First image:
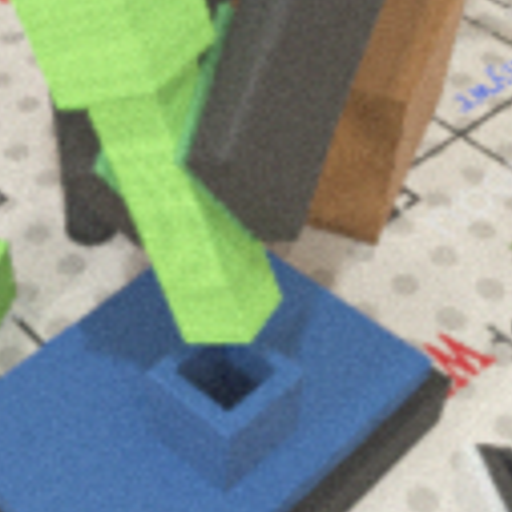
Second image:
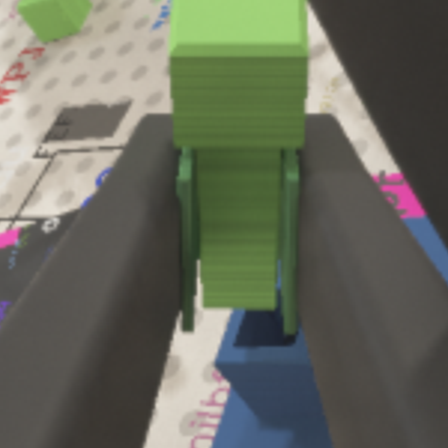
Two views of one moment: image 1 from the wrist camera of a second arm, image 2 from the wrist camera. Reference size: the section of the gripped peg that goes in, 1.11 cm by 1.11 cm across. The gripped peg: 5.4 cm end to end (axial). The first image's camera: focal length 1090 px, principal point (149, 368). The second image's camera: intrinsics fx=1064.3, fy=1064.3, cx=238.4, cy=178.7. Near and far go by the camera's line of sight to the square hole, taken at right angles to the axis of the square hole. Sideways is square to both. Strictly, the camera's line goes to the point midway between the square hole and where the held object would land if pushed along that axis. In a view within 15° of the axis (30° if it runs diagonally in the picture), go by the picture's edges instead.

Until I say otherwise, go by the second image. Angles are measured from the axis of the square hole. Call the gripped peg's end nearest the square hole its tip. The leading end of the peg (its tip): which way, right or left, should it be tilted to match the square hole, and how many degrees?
Right, 20°
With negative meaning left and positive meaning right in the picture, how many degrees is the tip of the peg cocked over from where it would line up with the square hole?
-20°
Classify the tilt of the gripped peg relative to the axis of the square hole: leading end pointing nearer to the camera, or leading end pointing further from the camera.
Further
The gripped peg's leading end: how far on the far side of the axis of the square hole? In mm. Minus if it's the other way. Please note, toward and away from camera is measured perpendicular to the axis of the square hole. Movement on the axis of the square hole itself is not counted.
-0.5
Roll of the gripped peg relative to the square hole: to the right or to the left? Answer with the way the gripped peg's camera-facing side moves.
Right
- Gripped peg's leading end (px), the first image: (233, 319)
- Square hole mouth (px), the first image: (225, 370)
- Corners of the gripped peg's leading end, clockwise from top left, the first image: (218, 297), (282, 296), (249, 342), (183, 342)
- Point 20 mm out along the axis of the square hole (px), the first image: (232, 280)
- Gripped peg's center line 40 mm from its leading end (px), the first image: (132, 59)
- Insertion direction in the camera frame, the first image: [0.01, 0.62, 0.79]
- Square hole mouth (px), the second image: (272, 317)
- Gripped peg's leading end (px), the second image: (238, 278)
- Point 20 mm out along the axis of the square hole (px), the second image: (213, 238)
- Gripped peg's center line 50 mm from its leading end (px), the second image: (238, 32)
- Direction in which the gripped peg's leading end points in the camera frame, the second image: [0.00, 0.65, 0.76]
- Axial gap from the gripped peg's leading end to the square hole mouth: 11.2 mm
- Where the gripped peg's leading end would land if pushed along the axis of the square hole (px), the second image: (270, 321)
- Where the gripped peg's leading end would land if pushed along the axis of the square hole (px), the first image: (229, 367)
